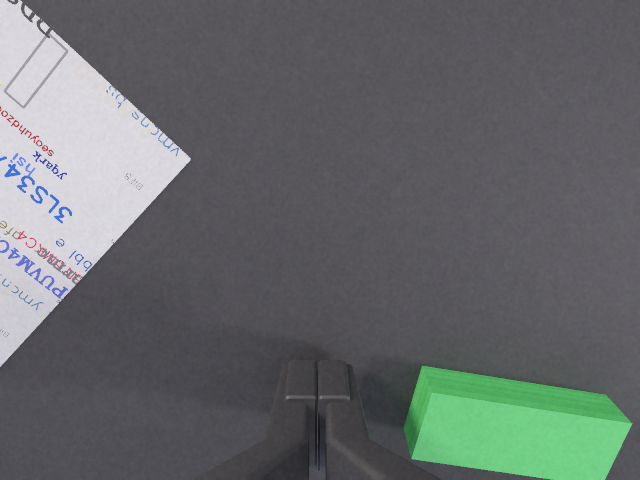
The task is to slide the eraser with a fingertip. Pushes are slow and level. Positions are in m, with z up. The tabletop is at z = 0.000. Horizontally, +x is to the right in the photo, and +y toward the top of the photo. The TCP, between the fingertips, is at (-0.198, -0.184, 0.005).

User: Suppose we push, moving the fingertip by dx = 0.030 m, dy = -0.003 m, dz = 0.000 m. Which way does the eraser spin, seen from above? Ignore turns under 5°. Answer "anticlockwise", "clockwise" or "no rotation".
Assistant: no rotation
